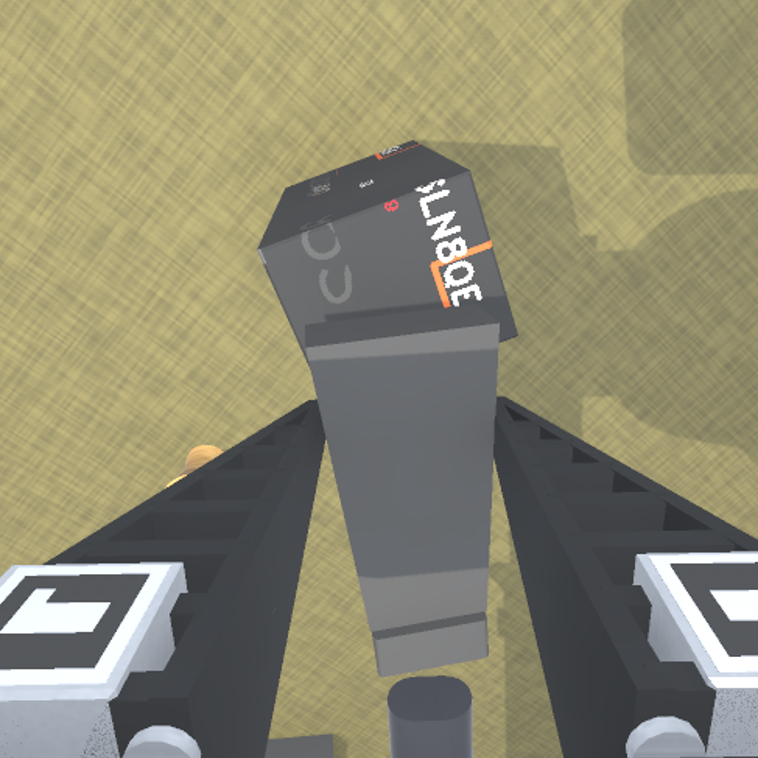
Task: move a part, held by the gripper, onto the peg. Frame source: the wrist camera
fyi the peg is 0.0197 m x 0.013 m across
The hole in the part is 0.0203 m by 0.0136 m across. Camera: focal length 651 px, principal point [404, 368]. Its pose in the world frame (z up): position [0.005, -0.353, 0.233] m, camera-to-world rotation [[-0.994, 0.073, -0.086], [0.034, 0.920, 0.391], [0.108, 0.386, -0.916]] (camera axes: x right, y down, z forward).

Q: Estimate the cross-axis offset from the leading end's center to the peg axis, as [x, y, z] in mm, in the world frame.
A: [0.4, -0.2, 2.9]
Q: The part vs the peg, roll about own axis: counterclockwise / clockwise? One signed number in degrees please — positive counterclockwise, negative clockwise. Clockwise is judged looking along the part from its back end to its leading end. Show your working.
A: Across its leading end, its midline runs from [374, 649] to [479, 630]
Matched to the peg, that would run from [374, 643] to [481, 635]
So it's rolled about 8° counterclockwise
Final answer: 8
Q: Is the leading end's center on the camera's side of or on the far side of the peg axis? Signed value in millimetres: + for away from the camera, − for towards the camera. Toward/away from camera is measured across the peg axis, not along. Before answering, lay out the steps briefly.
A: Leading end at [427, 639], peg at [429, 697]
Gap along the axis ≈ 13.9 mm
Pushed straight on, it lands at [429, 687]
Its miss has a component of 9.8 px away from the camera
Scale that way ≈ 3.38 px/mm
Offset = 9.8 / 3.38 = 2.9 mm
Final answer: 2.9
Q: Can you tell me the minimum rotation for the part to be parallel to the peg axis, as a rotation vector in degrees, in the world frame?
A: [0, 0, -3]
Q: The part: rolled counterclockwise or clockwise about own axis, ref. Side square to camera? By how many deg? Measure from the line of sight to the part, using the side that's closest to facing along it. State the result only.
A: 7° counterclockwise
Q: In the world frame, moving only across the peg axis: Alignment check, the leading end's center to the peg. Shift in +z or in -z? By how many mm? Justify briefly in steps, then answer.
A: Move right ≈ 0.0 mm, along [-0.99, -0.01, 0.11]
Move away from the camera ≈ -2.9 mm, along [-0.11, 0.08, -0.99]
z: 0.0 × 0.11 + -2.9 × -0.99 = 2.9 mm
Final answer: 2.9 mm +z
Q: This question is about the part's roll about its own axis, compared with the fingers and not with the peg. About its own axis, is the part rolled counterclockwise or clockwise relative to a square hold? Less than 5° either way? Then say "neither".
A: counterclockwise
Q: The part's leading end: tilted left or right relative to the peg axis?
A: right
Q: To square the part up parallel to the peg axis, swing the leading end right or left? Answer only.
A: left
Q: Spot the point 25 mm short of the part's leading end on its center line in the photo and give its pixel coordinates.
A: [418, 546]
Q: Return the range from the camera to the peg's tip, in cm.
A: 16.9 cm
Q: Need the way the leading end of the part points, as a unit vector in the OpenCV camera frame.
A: [0.09, 0.94, 0.32]
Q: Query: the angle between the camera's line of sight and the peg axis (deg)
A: 45
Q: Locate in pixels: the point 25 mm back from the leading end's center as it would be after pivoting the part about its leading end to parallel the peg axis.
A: [423, 546]
